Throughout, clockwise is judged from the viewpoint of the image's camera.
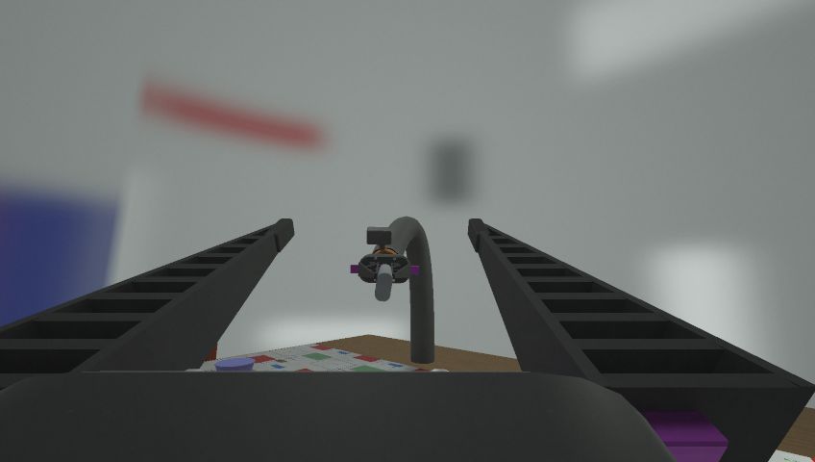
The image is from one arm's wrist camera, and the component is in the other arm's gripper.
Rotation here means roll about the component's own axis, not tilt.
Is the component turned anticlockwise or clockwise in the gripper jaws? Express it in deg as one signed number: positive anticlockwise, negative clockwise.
-7.5
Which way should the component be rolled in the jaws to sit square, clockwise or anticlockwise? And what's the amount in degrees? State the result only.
7.5° anticlockwise
